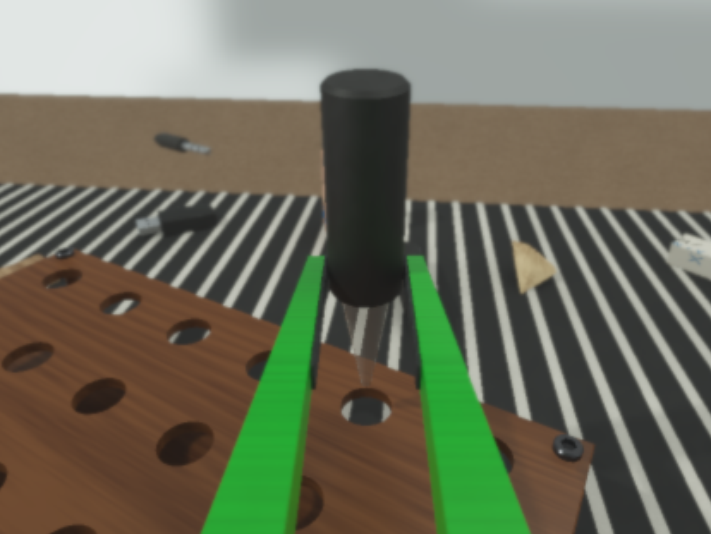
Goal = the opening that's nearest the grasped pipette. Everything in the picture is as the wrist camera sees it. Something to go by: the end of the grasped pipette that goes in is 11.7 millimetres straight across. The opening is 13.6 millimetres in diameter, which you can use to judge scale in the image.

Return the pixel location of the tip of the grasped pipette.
(365, 383)
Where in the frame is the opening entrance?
(366, 405)
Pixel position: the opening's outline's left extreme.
(340, 405)
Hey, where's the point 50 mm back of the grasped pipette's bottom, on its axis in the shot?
(365, 208)
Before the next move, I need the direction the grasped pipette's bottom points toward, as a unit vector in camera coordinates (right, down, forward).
[0.00, 0.85, 0.53]
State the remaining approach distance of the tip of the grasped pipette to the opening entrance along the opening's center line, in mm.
9.5 mm
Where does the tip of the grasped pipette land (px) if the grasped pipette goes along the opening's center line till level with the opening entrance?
(365, 411)
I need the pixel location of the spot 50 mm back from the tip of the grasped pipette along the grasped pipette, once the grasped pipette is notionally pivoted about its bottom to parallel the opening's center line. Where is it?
(365, 200)
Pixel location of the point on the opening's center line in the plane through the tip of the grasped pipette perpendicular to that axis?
(366, 378)
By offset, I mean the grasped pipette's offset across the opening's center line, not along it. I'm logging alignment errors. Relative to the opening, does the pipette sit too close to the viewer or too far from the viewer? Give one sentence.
It sits too close to the viewer.
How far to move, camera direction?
1.8 mm away from the camera.
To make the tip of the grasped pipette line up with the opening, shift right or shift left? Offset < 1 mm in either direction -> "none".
none
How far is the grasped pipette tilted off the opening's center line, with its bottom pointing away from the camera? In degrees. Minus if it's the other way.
5
